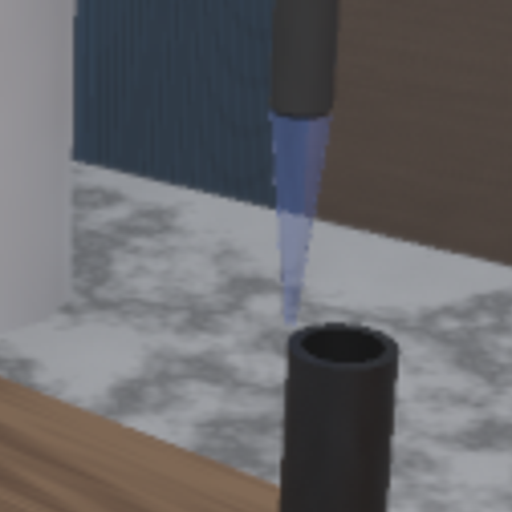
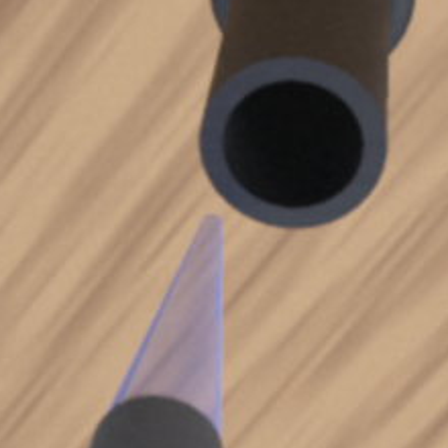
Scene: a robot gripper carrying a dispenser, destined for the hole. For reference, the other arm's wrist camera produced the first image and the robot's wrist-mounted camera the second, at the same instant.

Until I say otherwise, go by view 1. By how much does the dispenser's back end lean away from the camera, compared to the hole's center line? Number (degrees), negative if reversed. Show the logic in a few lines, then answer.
Tip at [289, 323]
30 mm back along its center line: [299, 132]
If it were straight, that would be at [299, 133]
The difference has a component of 1.0 px further from the camera
At about 2.08 px/mm, that's 1.0 / 2.08 = 0.5 mm
Its back end leans asin(0.5 / 30) = 1° that way, so its tip points nearer to the camera
Answer: +1

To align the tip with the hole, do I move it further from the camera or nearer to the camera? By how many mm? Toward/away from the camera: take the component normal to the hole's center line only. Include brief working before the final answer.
View 1: tip at [289, 323], hole at [343, 345]
View 2: tip at [212, 222], hole at [293, 145]
Let g be the gap along the axis, d the offset away from view 1's camera, and s the offset to the right in view 1
s ≈ -8.0 mm
In view 1 it looks 2.8 mm out along the axis: 0.91 g + 0.41 d + 0.01 s = 2.8
In view 2 it looks -6.1 mm across the axis (right is positive): -1.0 d - 0.04 s = -6.1
Solving: g = 0.3 mm, d = 6.4 mm
Answer: 6.4 mm nearer

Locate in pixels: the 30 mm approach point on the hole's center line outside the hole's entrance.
[355, 151]

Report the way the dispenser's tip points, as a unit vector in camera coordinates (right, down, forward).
[-0.02, 0.95, 0.33]

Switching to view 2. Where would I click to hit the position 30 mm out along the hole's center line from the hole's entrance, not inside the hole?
[269, 330]

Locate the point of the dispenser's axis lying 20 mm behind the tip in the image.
[183, 344]

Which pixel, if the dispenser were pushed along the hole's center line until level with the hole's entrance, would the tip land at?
[212, 221]

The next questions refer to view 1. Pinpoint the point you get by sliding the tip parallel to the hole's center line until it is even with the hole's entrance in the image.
[289, 324]

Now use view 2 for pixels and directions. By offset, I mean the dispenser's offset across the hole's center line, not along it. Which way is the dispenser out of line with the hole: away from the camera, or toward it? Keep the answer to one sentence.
It is out of line away from the camera.

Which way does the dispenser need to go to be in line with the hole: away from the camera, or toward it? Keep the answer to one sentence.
It needs to go toward the camera.
